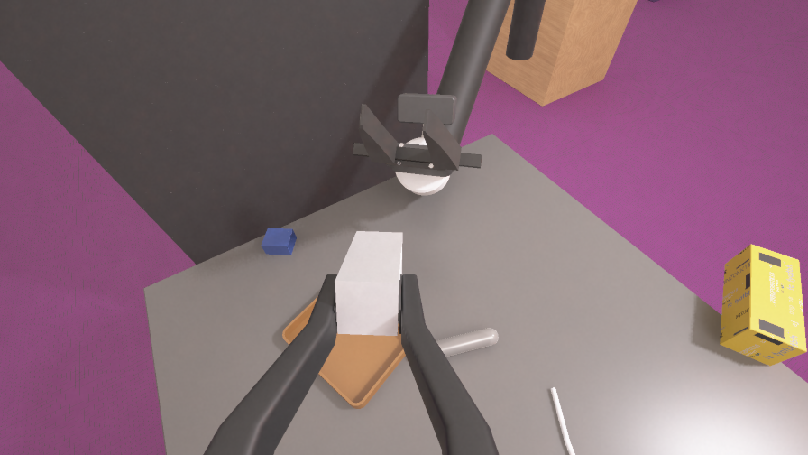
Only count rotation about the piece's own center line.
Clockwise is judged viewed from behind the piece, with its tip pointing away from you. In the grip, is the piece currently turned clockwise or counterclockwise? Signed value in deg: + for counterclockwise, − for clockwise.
-2
